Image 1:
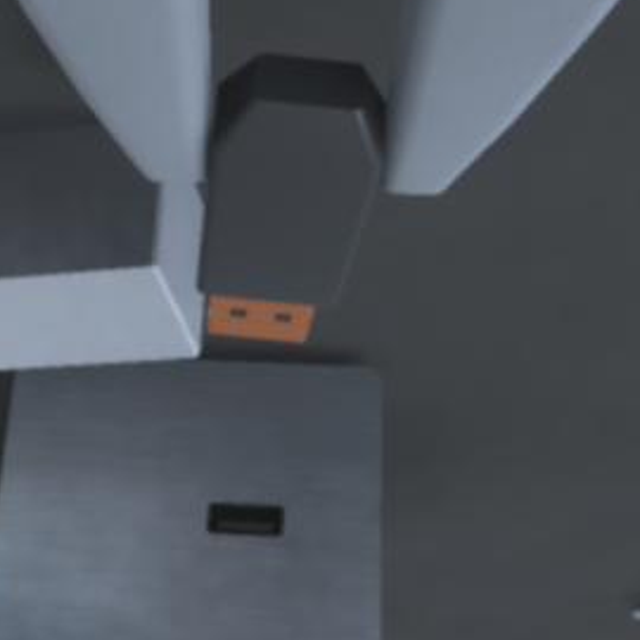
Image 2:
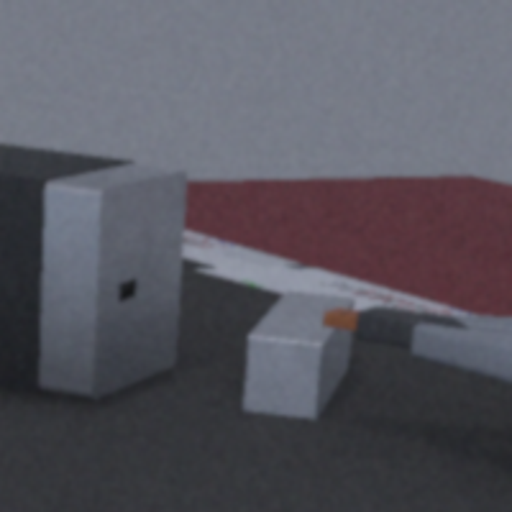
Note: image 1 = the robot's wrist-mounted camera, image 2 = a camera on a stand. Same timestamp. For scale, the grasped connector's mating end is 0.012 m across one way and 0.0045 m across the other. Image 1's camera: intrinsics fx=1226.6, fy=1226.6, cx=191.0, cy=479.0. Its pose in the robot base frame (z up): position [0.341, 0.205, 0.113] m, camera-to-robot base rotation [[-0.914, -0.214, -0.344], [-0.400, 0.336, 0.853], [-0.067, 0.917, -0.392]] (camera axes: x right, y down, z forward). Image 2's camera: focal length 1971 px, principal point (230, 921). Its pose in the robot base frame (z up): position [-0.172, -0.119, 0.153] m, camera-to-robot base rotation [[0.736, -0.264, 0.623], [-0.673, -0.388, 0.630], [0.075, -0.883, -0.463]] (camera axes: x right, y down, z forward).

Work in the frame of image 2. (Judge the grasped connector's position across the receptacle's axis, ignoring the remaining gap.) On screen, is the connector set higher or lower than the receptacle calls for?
higher
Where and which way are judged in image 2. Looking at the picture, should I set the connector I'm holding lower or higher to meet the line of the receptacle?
lower
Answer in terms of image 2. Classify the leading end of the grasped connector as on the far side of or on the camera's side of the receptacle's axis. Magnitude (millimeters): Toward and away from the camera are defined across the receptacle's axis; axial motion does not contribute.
1 mm to the camera's side
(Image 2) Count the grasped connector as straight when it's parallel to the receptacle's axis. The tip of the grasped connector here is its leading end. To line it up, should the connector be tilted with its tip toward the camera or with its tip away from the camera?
Tilt it 6° with its tip toward the camera.
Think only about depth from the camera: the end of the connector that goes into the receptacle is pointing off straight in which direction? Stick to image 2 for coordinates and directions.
Away from the camera
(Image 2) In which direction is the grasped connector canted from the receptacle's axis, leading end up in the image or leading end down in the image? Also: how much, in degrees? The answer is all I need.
0 degrees
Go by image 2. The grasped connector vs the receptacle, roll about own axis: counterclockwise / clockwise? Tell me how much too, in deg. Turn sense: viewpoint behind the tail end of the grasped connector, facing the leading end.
1 degree clockwise
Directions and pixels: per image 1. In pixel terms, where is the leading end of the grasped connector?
(256, 322)
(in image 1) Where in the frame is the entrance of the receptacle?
(245, 519)
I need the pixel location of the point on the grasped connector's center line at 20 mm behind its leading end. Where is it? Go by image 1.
(276, 231)
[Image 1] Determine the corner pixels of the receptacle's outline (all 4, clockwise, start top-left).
(210, 504), (281, 508), (280, 534), (208, 531)
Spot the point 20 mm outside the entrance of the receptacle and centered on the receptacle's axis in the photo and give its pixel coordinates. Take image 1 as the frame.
(246, 474)
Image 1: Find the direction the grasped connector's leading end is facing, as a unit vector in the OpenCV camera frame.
[-0.06, 0.37, 0.93]
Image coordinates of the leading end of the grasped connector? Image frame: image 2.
(330, 316)
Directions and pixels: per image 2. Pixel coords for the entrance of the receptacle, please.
(127, 290)
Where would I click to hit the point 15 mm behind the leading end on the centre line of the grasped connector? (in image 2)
(374, 323)
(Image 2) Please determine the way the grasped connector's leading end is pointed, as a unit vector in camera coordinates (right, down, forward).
[-0.89, -0.26, 0.38]
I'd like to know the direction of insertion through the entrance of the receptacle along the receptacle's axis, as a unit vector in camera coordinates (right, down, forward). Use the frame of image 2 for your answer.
[-0.92, -0.24, 0.30]
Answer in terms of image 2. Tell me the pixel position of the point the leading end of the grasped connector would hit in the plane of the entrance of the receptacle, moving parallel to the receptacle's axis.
(126, 285)
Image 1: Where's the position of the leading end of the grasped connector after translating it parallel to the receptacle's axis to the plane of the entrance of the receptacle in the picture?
(251, 528)
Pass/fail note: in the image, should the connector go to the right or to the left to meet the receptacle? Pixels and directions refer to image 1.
To the left
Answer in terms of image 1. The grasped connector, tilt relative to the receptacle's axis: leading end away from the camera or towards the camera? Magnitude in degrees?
1 degree away
